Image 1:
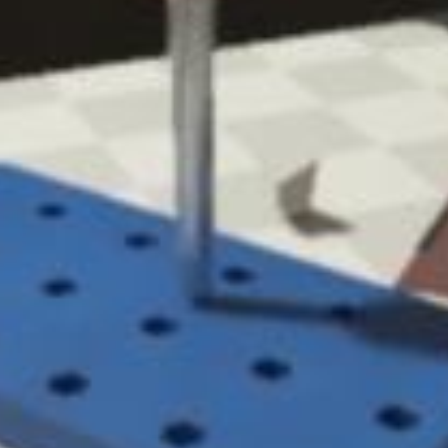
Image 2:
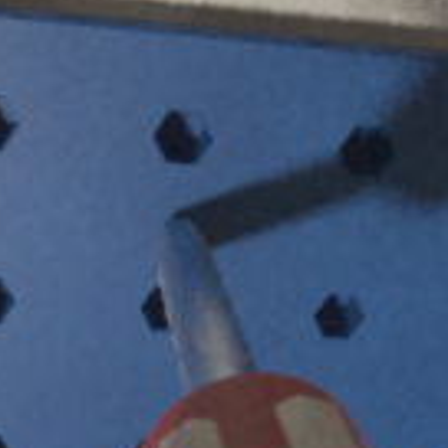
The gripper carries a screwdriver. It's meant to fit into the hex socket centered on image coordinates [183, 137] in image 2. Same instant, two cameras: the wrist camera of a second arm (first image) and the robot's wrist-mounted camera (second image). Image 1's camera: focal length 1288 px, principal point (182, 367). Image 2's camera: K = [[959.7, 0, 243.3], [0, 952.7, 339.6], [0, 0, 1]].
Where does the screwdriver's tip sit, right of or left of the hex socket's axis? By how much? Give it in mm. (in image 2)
7.0 mm left
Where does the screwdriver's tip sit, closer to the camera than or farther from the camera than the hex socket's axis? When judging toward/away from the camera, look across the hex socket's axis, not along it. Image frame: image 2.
farther
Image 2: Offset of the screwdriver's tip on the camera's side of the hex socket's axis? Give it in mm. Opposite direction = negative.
-15.8
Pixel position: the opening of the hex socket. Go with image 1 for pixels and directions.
(239, 274)
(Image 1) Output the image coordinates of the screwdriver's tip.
(197, 288)
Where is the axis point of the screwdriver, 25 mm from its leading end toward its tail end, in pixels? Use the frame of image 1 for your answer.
(195, 193)
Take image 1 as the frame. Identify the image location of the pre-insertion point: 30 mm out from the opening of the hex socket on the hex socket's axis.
(238, 162)
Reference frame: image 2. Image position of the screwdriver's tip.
(178, 242)
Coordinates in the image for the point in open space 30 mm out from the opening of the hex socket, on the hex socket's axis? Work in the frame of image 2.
(204, 182)
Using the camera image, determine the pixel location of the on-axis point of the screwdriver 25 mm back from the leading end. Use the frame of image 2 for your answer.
(194, 293)
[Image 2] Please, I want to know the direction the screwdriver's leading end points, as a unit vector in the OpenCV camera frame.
[-0.16, -0.40, 0.90]
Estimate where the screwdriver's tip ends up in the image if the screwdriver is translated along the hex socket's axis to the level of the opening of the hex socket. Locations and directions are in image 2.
(176, 235)
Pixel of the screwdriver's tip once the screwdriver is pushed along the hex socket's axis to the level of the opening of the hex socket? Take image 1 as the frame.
(197, 301)
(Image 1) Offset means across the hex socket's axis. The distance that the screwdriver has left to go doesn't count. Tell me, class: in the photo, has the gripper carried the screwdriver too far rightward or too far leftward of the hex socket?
It has carried it too far leftward.
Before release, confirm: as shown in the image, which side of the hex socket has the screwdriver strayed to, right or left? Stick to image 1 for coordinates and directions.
Left
